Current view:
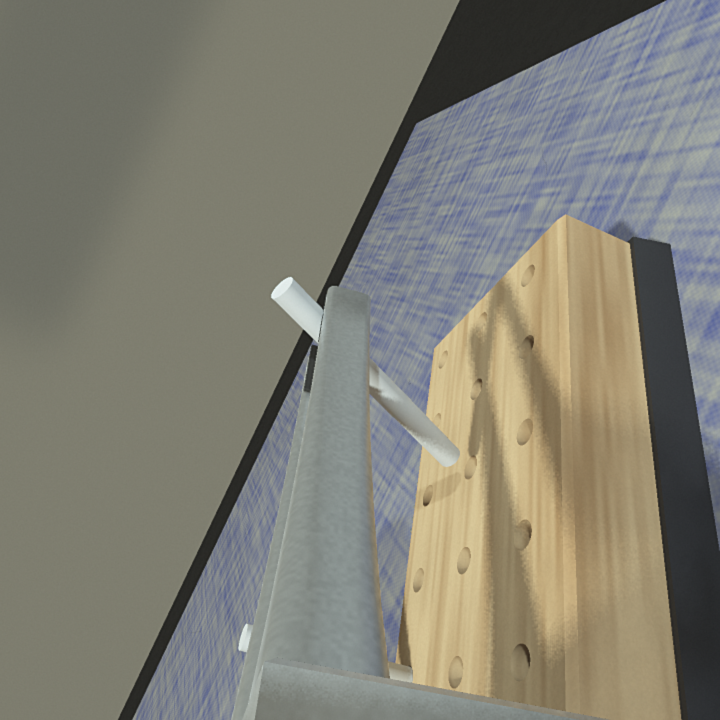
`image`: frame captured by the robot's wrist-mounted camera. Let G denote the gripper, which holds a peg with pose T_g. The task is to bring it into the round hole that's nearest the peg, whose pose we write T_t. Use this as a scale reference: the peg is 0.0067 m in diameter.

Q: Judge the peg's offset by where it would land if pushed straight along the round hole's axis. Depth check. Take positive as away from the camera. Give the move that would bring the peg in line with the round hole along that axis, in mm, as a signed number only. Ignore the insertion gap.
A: +4.5
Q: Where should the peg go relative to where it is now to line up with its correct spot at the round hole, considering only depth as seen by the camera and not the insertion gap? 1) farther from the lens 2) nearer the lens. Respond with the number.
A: 1
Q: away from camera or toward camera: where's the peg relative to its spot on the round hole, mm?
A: toward camera, 4.5 mm
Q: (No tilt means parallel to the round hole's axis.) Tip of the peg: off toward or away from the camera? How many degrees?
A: Away, 21°
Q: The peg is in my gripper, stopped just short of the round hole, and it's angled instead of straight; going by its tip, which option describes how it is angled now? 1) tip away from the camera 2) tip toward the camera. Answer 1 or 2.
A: 1
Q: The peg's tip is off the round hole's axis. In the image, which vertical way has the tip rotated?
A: Down
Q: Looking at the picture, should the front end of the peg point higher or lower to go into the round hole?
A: higher
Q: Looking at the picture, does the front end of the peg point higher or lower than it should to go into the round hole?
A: lower
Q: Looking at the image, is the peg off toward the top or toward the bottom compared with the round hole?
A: It's off toward the top of the image.
